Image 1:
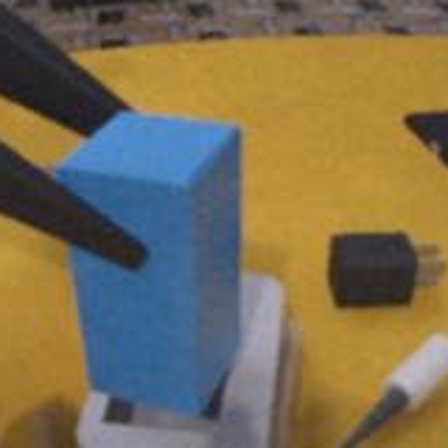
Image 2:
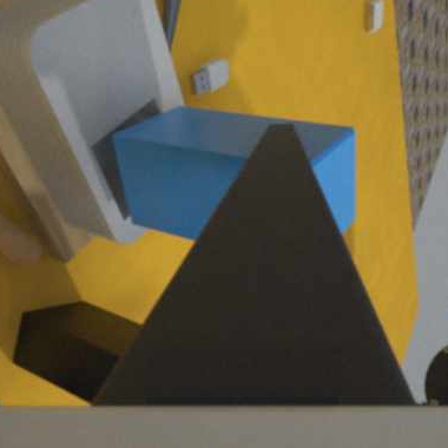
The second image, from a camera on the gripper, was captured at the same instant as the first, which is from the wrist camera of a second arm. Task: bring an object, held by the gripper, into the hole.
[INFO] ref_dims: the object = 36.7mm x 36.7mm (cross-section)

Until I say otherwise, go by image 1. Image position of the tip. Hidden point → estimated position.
(167,370)
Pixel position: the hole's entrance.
(168,386)
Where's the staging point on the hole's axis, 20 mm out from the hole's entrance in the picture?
(165,341)
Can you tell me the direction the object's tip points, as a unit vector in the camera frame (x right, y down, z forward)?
[0.04, 0.72, 0.70]
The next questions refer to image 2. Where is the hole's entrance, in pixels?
(139,159)
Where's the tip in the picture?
(153,162)
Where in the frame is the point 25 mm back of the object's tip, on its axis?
(203,172)
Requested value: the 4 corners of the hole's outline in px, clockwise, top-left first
(90,147), (154,97), (178,168), (124,221)
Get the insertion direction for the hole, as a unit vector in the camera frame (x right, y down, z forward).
[-0.89, -0.21, 0.40]
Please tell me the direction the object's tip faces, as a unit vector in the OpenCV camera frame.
[-0.88, -0.17, 0.45]
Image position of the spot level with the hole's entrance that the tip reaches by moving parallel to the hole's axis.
(139,159)
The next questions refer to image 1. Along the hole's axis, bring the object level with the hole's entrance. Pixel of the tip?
(168,386)
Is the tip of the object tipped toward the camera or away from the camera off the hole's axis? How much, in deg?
Toward, 3.2°
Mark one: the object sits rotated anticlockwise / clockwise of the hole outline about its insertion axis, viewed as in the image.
clockwise
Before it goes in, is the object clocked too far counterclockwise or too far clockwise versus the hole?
clockwise
